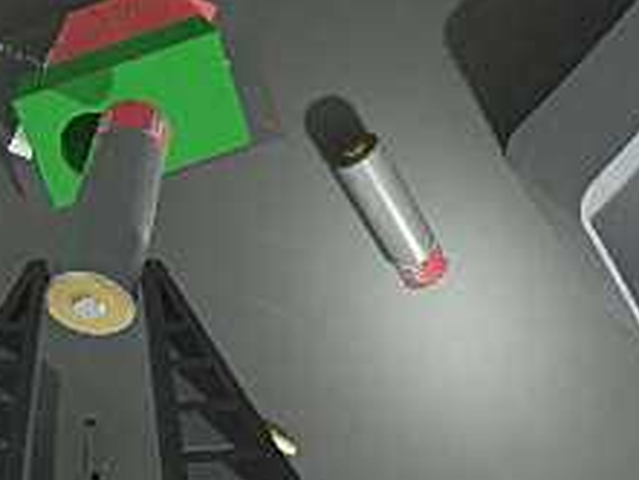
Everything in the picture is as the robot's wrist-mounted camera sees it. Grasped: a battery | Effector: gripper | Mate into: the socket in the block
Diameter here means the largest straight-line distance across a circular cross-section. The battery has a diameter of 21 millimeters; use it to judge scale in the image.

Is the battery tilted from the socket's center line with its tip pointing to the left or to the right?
right
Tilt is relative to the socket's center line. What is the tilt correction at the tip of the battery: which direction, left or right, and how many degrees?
Left, 12°
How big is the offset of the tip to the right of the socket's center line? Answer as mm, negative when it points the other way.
+13.2
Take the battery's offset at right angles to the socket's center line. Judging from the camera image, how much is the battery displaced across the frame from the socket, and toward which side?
13.2 mm toward the right
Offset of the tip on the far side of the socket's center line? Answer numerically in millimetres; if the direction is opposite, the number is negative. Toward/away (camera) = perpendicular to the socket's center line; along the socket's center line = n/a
-10.4
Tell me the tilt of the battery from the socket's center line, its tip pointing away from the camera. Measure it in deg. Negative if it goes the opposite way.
-16
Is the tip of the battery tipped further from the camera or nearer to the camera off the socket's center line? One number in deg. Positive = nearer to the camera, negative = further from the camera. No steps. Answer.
+16
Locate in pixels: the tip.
x=134, y=127
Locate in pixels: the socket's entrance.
x=92, y=145
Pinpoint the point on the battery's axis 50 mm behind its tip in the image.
x=104, y=244
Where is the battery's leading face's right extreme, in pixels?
x=169, y=129
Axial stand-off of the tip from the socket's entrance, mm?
Hard to tell at this size: about 0 to 20 mm. A closer look would help.
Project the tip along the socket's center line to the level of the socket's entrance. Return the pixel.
x=131, y=111
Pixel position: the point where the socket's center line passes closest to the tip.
x=92, y=163
